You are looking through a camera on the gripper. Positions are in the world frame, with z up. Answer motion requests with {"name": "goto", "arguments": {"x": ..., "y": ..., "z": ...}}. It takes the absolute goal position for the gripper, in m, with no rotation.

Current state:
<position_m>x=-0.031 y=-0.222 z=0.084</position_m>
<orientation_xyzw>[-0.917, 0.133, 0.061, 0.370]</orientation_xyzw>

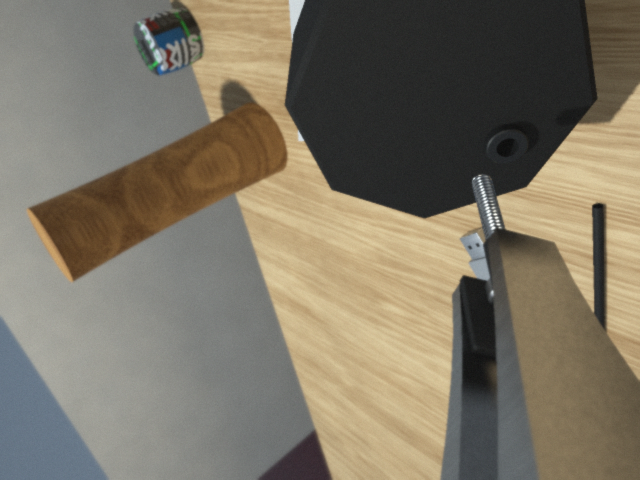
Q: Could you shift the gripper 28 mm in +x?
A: {"name": "goto", "arguments": {"x": -0.003, "y": -0.222, "z": 0.084}}
